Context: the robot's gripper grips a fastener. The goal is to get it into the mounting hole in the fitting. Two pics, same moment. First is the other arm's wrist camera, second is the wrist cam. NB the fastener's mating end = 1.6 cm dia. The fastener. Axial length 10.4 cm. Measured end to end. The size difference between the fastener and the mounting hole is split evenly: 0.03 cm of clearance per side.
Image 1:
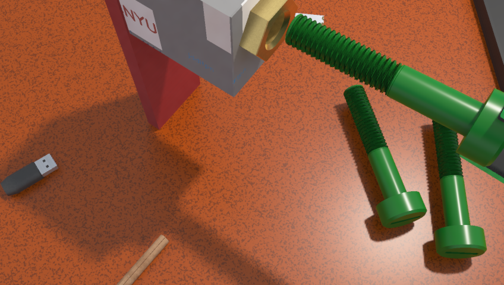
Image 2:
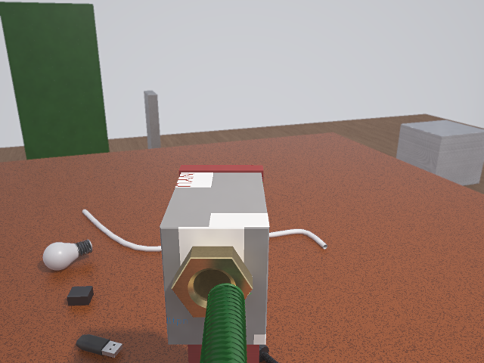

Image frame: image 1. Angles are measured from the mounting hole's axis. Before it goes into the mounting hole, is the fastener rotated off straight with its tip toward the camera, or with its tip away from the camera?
It's rotated with its tip away from the camera.

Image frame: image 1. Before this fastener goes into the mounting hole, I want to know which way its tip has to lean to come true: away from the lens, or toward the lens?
Toward the lens

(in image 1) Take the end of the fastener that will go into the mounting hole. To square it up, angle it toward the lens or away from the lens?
Toward the lens

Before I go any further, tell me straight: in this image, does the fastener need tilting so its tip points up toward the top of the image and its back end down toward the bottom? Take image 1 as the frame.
Yes

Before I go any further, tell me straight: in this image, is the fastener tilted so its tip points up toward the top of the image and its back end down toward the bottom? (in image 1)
No

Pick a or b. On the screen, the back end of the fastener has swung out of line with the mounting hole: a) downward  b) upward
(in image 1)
b

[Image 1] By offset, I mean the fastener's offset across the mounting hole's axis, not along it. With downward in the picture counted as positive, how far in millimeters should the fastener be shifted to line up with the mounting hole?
+4.1 mm

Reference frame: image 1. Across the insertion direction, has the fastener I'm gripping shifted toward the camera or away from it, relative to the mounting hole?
It has shifted away from the camera.

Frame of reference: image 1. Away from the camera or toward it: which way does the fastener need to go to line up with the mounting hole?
toward
